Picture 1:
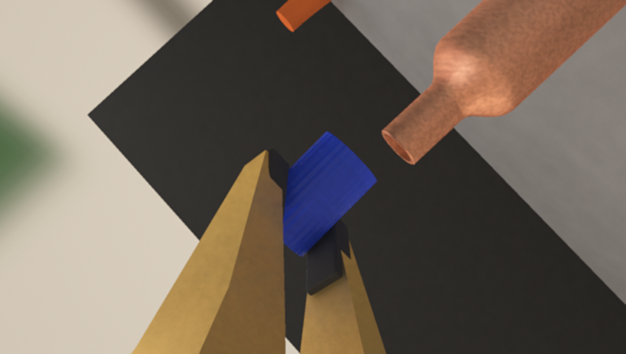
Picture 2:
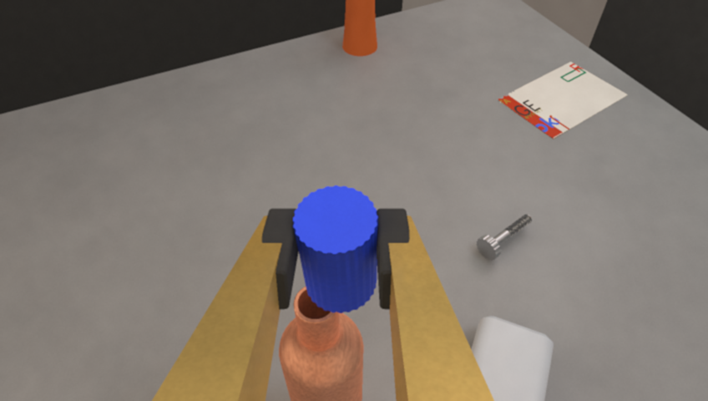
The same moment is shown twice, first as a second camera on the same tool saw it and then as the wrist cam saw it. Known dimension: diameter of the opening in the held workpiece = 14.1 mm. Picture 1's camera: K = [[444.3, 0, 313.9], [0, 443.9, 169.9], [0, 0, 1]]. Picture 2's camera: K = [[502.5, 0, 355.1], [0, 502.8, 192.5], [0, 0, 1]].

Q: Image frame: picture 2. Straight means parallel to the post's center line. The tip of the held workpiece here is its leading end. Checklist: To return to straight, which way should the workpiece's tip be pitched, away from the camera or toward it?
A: The tip should be pitched 1.9° toward the camera.

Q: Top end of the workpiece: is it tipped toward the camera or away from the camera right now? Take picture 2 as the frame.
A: toward

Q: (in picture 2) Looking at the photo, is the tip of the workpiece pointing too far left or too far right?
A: It's pointing too far right.

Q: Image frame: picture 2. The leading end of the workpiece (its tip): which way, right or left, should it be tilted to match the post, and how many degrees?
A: Left, 1.6°

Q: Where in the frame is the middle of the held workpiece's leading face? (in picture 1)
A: [351, 156]

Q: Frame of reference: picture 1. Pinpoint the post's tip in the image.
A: [397, 148]

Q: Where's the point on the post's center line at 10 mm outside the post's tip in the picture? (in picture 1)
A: [371, 172]

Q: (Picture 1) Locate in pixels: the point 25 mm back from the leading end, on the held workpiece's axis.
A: [285, 222]

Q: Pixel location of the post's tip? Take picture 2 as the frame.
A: [315, 302]

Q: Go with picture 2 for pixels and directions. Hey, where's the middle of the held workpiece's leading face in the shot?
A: [341, 280]

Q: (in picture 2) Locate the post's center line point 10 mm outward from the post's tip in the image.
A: [313, 284]

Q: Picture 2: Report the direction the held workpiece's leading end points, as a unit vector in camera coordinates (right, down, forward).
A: [0.02, 0.64, 0.77]

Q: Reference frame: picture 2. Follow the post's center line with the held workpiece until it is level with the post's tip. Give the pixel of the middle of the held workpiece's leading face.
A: [342, 301]

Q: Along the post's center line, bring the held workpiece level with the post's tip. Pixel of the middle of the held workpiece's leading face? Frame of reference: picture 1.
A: [381, 128]
